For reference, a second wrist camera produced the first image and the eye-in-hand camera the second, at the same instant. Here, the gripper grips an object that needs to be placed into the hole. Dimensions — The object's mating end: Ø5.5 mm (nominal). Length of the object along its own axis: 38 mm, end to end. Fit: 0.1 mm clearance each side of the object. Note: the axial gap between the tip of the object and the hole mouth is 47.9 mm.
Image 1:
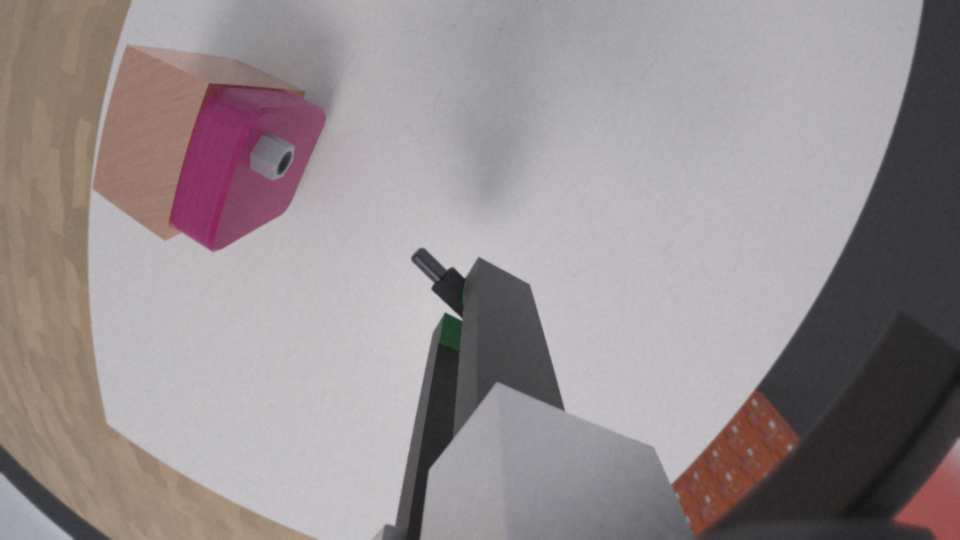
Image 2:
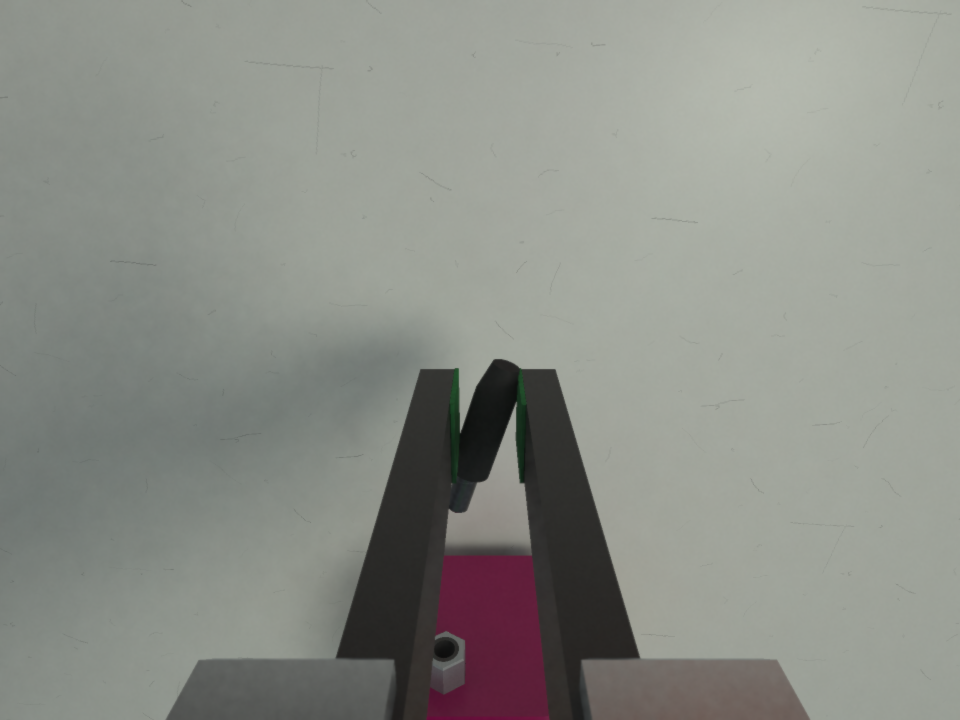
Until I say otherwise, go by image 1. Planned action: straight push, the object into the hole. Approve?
Not yet. Tilt the object's back end 17 degrees up in the image and 6 degrees towards the camera, pivoting on its tip. Shift the object 4.9 mm up in the image and 1.1 mm away from the camera. Then push it straight in.
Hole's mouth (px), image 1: (284, 163)
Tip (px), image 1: (415, 252)
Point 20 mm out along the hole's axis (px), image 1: (339, 192)
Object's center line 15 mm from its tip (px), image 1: (451, 287)
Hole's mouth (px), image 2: (444, 649)
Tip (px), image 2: (455, 507)
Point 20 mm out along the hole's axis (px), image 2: (442, 591)
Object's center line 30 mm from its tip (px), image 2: (494, 398)
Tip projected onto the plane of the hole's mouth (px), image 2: (459, 657)
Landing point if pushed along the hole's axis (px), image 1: (275, 177)

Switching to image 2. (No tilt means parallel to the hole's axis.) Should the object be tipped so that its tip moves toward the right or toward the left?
Its tip should move toward the right.

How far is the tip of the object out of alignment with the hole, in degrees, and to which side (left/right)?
17 degrees, left
